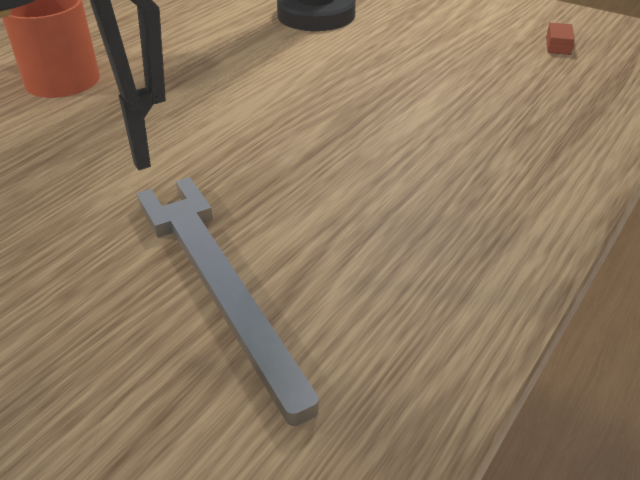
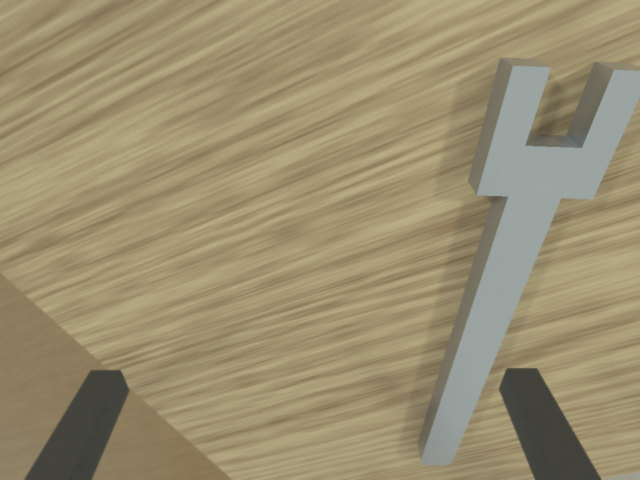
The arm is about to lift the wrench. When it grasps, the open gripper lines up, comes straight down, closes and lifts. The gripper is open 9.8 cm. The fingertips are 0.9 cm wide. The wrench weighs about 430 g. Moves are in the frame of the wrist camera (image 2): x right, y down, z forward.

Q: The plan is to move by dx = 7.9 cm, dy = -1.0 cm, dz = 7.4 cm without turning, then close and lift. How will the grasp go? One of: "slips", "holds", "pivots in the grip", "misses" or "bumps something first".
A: holds

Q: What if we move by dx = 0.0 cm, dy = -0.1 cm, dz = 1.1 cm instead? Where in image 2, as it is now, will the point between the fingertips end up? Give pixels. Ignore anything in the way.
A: [314, 365]

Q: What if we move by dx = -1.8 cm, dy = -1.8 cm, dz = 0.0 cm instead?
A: [245, 312]
